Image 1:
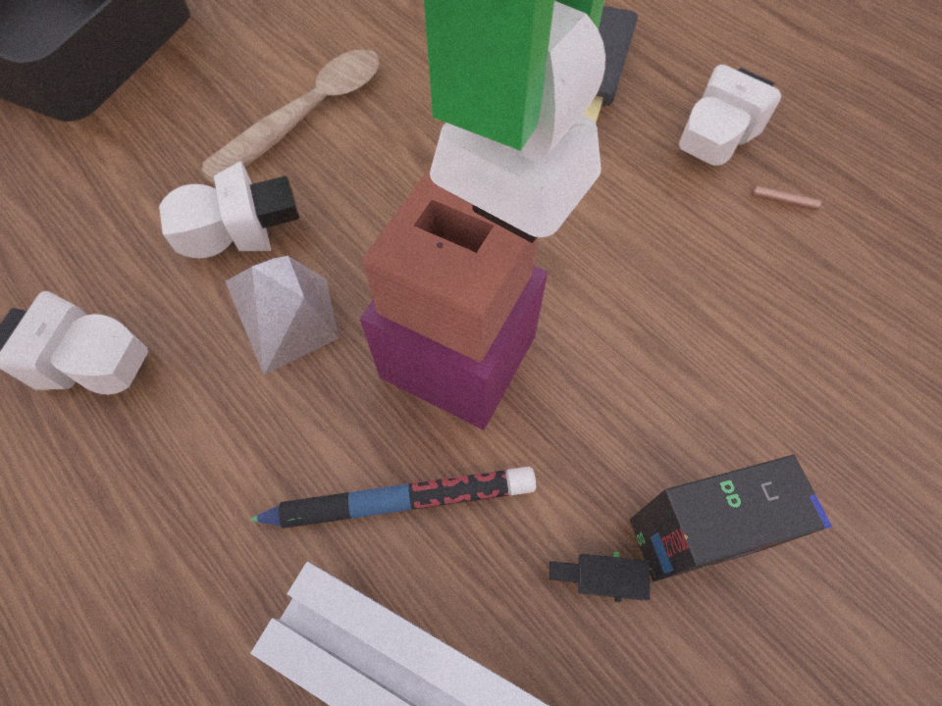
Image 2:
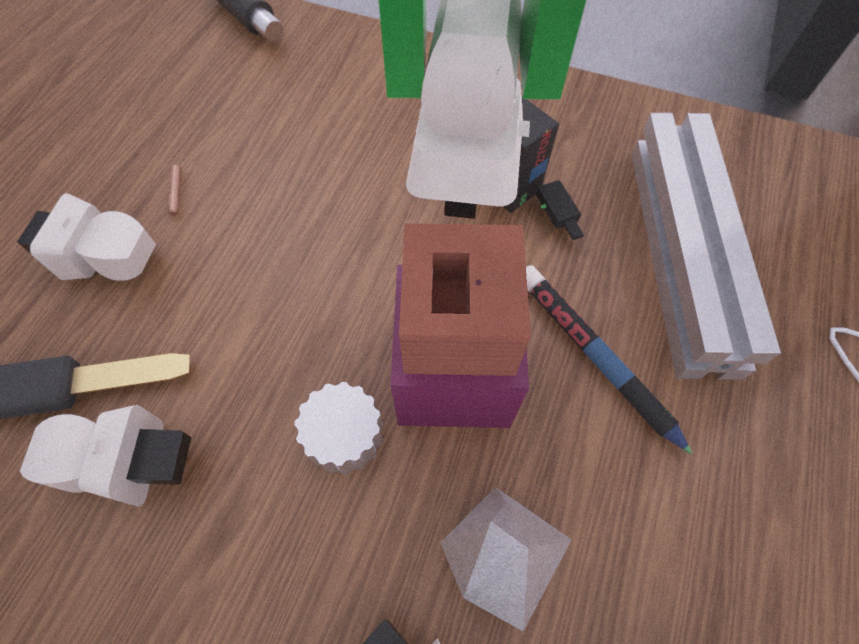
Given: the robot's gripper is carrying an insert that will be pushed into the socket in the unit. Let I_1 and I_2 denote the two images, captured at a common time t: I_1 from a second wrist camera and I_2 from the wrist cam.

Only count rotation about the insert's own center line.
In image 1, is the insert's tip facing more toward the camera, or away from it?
away
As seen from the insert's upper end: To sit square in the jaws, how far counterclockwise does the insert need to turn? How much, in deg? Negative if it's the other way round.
+7
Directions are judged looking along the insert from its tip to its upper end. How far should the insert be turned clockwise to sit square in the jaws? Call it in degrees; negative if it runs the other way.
+7
